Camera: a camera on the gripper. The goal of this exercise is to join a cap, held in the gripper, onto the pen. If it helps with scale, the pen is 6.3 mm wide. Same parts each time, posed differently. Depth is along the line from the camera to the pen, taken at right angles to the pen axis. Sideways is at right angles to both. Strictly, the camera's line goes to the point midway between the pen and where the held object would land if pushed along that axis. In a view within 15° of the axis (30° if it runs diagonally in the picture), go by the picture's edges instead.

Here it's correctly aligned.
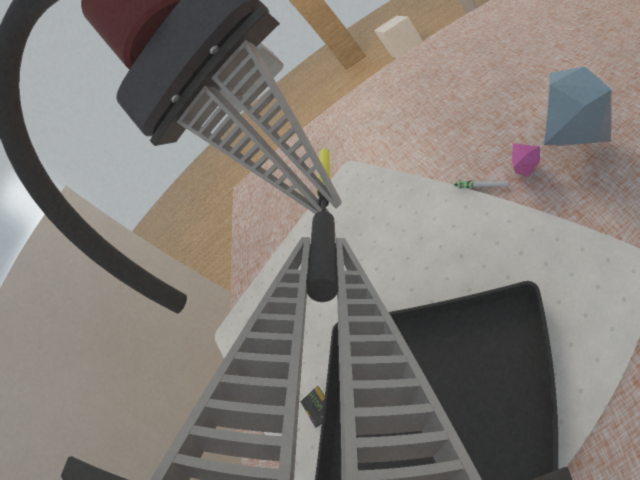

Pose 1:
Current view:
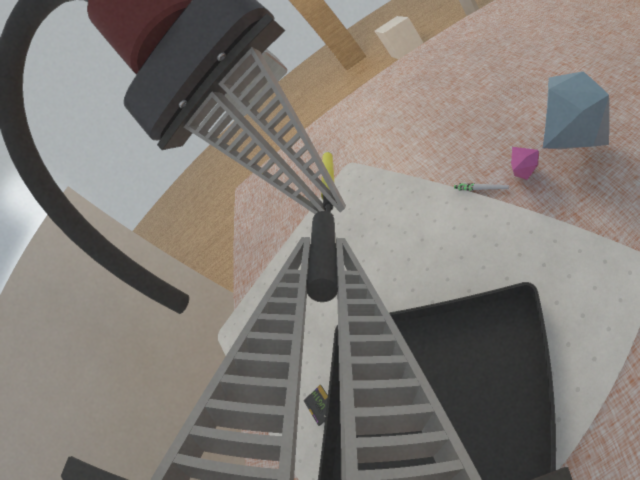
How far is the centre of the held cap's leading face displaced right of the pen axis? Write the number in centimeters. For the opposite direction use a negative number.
-0.3
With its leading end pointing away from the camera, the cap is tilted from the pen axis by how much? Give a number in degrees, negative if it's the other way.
0
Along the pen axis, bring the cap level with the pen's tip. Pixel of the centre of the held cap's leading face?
[323, 207]
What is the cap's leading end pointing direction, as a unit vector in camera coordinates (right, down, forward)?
[0.02, -0.52, 0.86]

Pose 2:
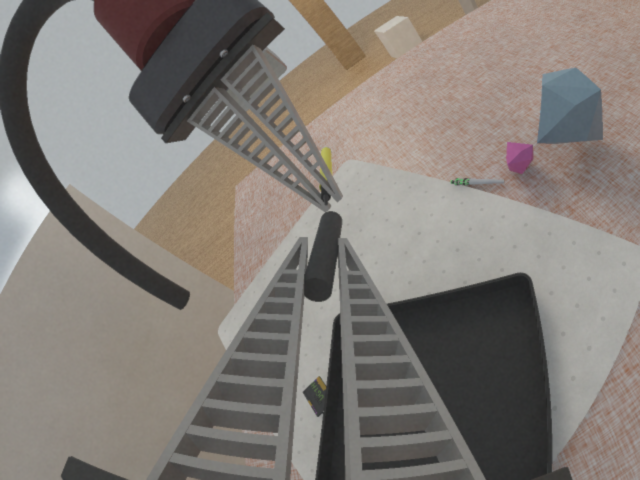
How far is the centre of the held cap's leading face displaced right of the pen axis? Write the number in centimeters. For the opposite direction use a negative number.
0.3
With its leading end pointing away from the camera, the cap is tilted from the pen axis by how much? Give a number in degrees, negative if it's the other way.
0
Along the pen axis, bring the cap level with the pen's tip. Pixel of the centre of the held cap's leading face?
[330, 201]
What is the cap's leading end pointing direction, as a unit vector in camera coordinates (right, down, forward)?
[0.13, -0.51, 0.85]

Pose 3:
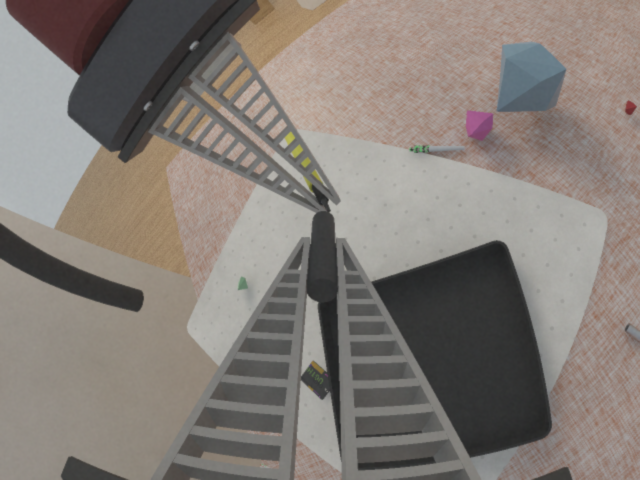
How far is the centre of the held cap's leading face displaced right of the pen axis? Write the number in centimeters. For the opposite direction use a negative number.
-0.5
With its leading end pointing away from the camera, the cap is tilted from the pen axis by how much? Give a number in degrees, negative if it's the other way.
15
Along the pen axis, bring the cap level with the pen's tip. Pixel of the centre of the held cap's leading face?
[318, 209]
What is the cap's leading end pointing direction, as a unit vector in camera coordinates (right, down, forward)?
[0.02, -0.52, 0.86]

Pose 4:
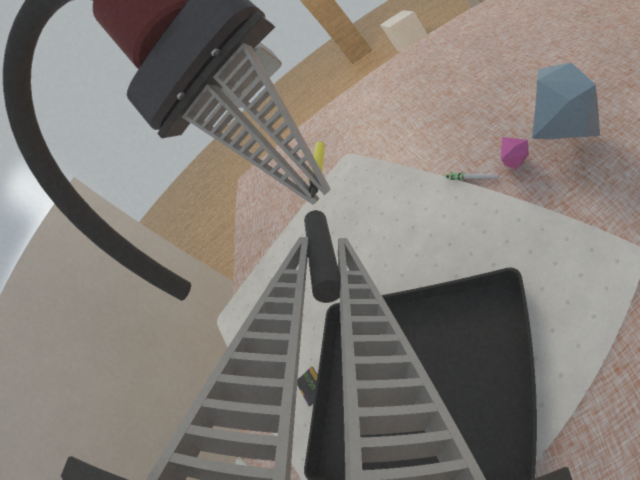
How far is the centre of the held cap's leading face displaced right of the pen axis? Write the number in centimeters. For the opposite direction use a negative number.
0.3
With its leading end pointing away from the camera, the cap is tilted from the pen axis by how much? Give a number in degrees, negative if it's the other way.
1
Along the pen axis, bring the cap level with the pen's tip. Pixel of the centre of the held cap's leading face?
[318, 194]
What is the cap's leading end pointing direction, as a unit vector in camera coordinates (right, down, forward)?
[-0.10, -0.53, 0.84]

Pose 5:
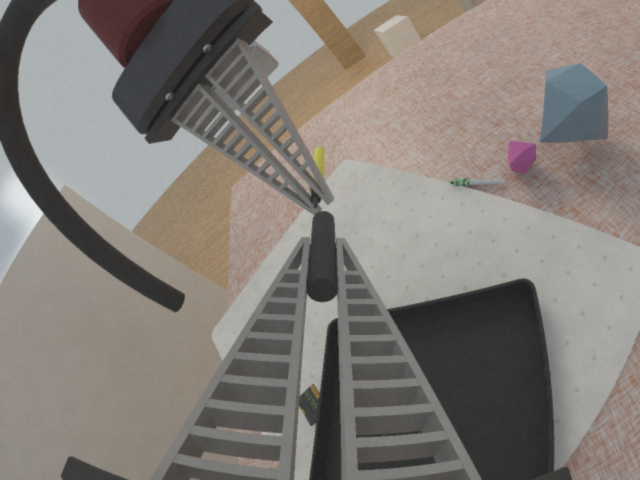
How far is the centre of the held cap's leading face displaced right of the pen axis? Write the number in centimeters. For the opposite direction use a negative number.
0.4
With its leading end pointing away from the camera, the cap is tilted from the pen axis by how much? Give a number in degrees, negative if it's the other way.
0
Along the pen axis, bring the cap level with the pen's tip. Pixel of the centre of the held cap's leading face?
[323, 209]
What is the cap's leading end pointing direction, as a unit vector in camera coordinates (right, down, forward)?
[0.02, -0.52, 0.86]

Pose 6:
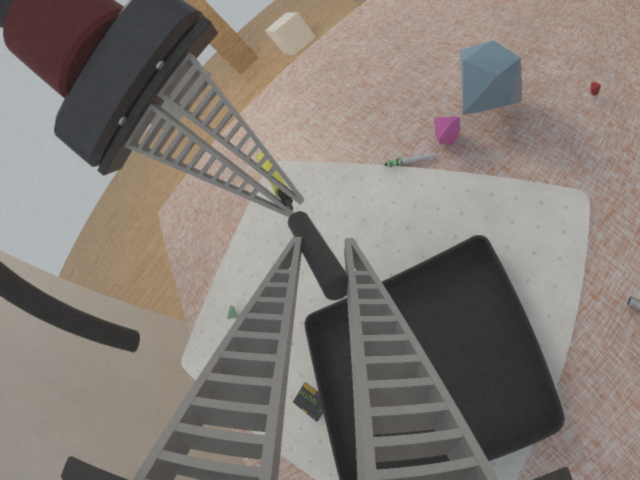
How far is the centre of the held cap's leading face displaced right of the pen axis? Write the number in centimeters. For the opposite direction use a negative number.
0.0
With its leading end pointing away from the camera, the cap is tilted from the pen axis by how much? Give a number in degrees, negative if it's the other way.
-2
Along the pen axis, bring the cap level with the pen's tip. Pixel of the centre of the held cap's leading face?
[289, 206]
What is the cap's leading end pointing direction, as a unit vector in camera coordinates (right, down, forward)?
[-0.32, -0.50, 0.80]

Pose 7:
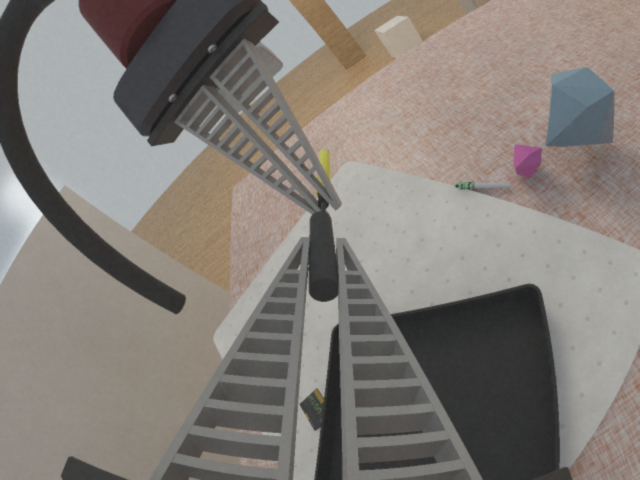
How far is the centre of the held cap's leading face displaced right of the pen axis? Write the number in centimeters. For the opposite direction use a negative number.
-0.1
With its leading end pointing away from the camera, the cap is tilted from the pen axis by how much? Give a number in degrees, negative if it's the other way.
0
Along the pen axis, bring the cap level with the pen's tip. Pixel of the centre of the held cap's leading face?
[320, 213]
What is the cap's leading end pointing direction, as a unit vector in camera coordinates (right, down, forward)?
[-0.02, -0.51, 0.86]
